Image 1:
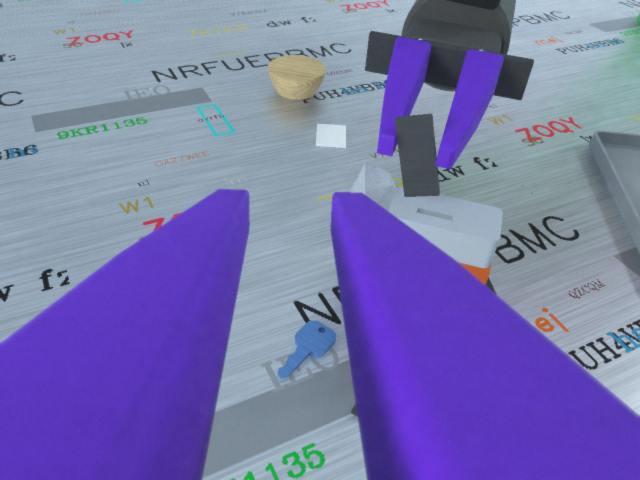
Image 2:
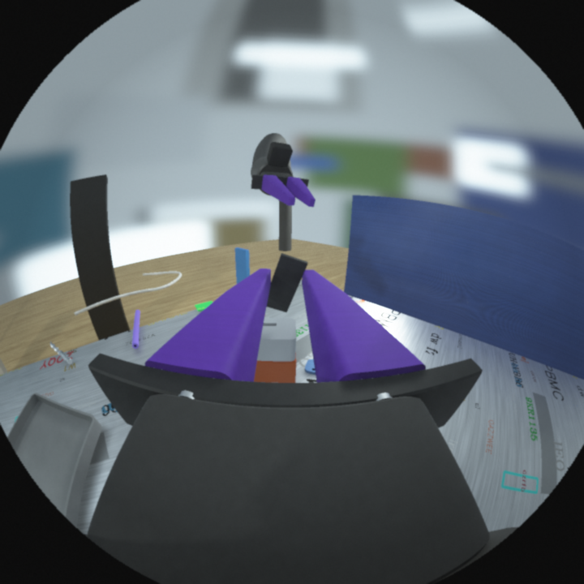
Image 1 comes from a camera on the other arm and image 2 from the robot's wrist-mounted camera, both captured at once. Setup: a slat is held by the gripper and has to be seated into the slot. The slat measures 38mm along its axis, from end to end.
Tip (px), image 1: [422, 195]
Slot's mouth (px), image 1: [434, 214]
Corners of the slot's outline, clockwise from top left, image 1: [417, 207], [453, 216], [452, 220], [416, 212]
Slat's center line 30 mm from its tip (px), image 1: [415, 133]
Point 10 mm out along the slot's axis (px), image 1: [439, 197]
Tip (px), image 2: [275, 308]
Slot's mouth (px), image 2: [263, 324]
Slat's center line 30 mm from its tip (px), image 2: [290, 269]
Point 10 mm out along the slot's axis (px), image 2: [263, 311]
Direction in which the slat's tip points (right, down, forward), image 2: [-0.35, 0.81, 0.48]
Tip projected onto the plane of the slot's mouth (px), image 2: [275, 322]
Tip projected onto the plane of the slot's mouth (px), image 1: [418, 213]
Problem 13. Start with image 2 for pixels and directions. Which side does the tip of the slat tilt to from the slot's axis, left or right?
Left
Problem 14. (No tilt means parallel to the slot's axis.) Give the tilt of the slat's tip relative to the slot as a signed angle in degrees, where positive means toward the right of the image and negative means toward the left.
-17°
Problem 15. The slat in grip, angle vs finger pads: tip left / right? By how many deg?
Left, 18°
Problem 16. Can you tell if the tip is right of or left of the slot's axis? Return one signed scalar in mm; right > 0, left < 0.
8.0
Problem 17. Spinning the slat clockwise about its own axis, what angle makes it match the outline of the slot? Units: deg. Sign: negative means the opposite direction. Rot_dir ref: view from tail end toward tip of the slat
0
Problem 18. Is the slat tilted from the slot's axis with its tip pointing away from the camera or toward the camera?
Away
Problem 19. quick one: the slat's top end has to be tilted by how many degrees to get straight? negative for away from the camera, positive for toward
-12°
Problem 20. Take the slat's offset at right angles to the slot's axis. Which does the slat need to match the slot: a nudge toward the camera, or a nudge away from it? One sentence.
It needs a nudge toward the camera.
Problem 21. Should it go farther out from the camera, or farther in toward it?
Farther in toward the camera, 2.1 mm.
